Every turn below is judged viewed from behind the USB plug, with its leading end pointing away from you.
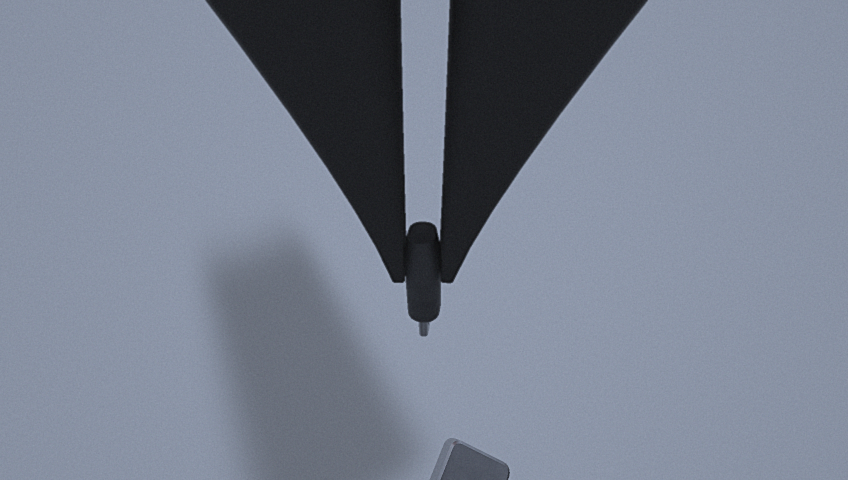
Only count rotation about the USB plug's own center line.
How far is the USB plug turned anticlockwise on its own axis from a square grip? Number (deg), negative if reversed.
-8.8
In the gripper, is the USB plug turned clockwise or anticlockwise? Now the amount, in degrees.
clockwise, 8.8 degrees
